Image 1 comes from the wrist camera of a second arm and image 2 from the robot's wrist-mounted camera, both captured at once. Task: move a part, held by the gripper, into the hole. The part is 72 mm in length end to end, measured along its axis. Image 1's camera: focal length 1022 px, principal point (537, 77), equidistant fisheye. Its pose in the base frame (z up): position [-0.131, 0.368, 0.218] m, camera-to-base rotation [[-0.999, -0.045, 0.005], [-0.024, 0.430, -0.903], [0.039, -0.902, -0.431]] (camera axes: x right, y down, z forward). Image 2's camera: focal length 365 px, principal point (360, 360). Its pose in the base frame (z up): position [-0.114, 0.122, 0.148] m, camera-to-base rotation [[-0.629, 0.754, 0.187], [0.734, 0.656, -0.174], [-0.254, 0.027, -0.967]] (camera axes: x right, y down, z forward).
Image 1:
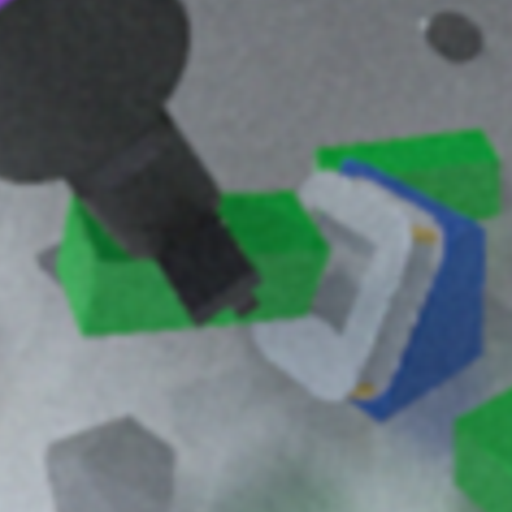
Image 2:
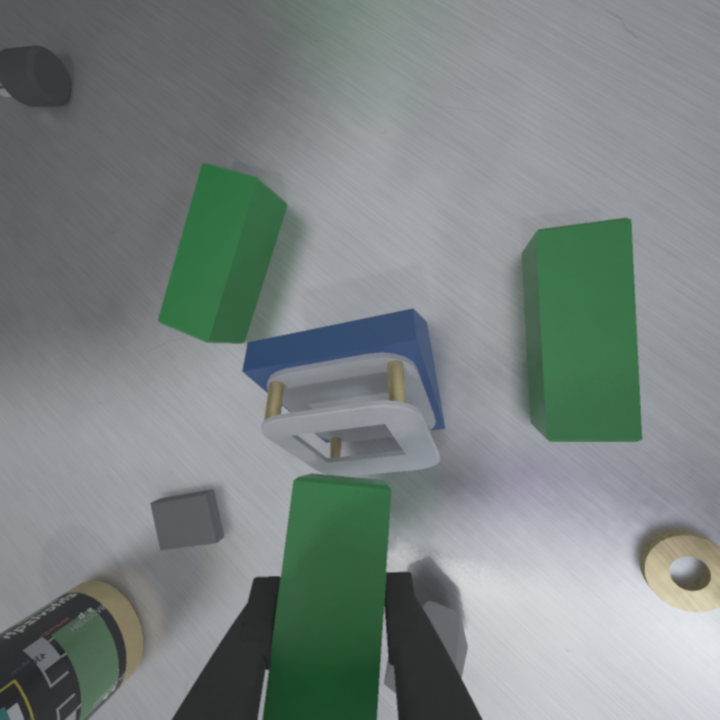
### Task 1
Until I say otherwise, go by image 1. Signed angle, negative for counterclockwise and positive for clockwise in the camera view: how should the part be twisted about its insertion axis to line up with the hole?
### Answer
-17°
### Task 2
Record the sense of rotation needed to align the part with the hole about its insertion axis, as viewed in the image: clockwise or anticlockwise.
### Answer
anticlockwise
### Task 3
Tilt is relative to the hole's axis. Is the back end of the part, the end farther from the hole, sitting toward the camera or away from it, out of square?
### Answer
Away from it
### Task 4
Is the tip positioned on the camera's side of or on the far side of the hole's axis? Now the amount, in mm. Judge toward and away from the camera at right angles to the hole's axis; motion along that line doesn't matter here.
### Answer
0.4 mm to the camera's side
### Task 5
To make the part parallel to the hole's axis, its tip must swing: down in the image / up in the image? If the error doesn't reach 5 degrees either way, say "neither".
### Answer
down
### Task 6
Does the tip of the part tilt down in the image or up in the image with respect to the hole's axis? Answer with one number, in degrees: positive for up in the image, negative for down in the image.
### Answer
+10
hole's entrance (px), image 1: (326, 269)
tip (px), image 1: (302, 253)
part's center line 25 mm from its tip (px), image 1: (228, 258)
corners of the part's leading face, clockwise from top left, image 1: (297, 194), (332, 250), (308, 313), (275, 257)
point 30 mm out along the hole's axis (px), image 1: (256, 260)
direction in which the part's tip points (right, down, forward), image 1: [0.74, 0.04, 0.68]
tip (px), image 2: (345, 478)
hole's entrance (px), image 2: (352, 445)
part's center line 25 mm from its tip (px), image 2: (337, 565)
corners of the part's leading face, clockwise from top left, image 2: (298, 476), (311, 473), (384, 480), (387, 485)
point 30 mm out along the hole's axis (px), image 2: (352, 543)
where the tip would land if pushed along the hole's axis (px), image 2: (346, 442)
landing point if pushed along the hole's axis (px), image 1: (329, 257)
